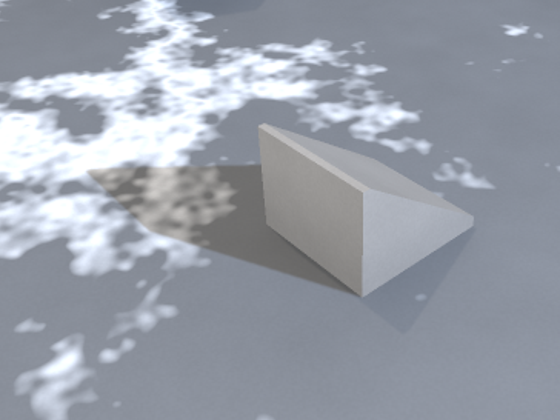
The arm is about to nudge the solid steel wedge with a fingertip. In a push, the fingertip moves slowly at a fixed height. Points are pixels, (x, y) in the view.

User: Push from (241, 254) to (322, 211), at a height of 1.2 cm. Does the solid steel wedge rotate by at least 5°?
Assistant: No
